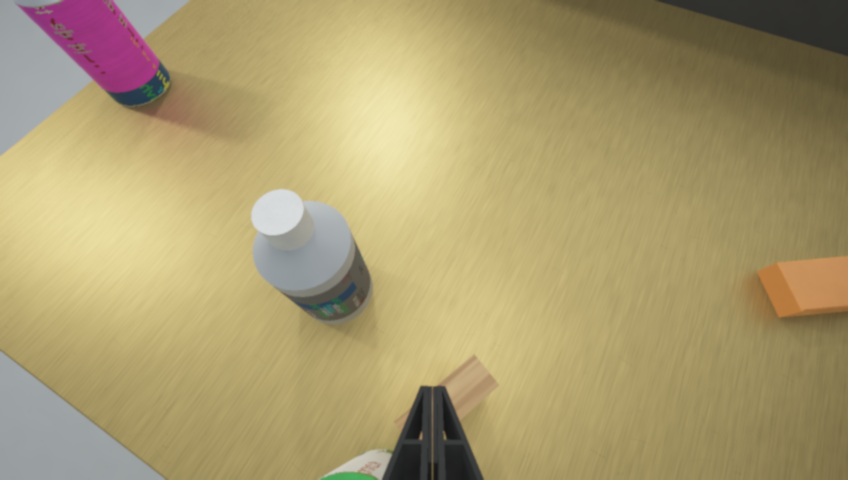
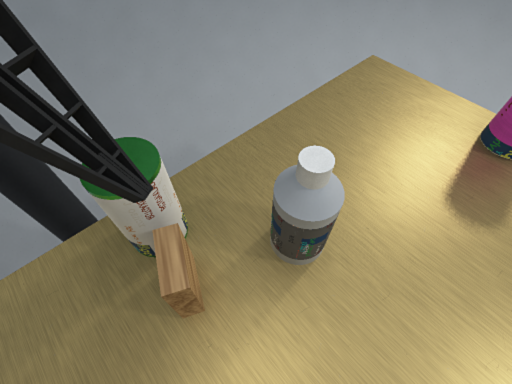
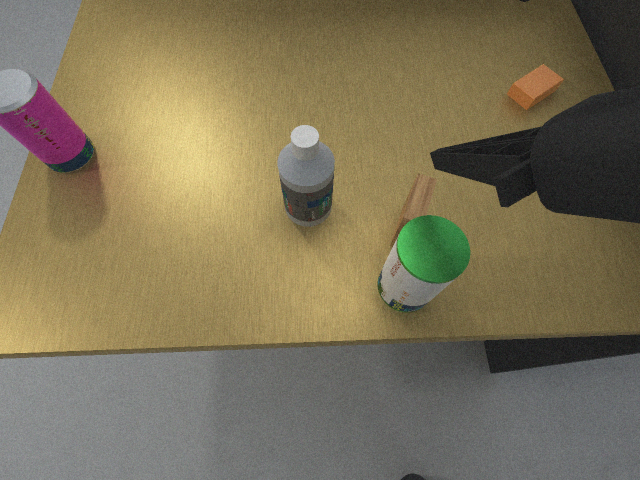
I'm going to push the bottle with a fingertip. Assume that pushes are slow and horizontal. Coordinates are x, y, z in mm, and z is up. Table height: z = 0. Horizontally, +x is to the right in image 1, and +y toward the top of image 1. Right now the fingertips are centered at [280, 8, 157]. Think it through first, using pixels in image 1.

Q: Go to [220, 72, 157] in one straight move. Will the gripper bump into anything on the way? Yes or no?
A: Path of the gripper's tip: [432, 402] to [301, 253]
Height above the table: 157 mm to 157 mm
Nothing is in the way.
Answer: No
